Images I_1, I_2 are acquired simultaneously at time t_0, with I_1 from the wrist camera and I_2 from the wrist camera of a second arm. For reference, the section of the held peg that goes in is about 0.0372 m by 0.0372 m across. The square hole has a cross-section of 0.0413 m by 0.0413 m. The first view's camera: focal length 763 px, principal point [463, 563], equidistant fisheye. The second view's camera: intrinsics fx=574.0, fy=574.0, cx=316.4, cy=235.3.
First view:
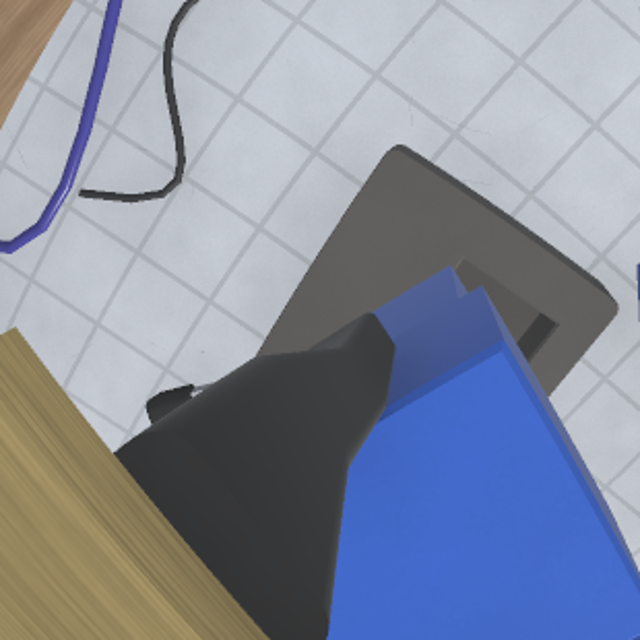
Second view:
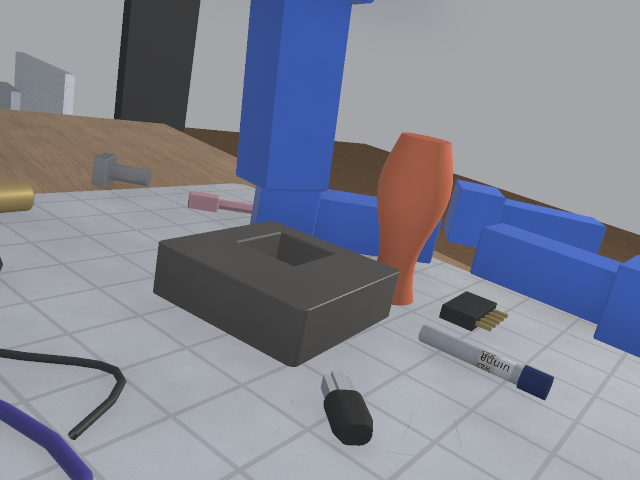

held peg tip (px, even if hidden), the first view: [429, 345]
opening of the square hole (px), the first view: [477, 336]
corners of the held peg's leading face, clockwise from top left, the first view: [351, 328], [449, 269], [506, 363], [411, 417]
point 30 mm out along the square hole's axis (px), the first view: [480, 363]
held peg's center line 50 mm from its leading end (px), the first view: [430, 394]
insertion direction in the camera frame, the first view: [-0.02, -0.57, 0.82]
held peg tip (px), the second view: [280, 184]
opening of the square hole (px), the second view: [287, 247]
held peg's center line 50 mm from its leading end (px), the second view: [291, 89]
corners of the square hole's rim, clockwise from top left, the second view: [237, 241], [281, 232], [334, 253], [294, 265]
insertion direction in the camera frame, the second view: [-0.19, 0.94, 0.28]
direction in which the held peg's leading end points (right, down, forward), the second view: [-0.12, 0.96, 0.26]
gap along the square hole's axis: 40.4 mm
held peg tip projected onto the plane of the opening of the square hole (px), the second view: [268, 253]
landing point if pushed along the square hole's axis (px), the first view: [431, 310]
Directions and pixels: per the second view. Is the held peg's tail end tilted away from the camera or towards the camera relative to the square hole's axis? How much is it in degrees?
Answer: away, 1 degree
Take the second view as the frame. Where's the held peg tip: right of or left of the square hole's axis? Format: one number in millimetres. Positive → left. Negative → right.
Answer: 9.9
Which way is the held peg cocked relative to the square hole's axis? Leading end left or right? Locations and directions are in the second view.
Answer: right
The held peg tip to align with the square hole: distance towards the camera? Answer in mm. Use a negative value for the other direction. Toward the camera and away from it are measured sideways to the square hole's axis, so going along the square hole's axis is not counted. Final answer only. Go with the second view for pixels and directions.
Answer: -16.3
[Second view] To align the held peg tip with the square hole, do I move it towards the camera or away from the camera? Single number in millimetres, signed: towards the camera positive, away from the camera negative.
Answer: -16.3
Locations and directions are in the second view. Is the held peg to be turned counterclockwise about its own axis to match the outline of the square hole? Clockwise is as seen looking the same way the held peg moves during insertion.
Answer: yes
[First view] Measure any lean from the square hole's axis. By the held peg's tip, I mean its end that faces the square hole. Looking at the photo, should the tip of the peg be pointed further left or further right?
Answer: It should be pointed further right.
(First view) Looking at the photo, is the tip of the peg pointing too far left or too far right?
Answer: It's pointing too far left.
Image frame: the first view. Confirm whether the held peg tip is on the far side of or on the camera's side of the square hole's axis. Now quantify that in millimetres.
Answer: camera's side, 10.5 mm
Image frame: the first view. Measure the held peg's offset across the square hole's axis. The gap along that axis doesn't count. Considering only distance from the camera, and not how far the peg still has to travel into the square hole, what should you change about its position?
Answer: Move it farther from the camera
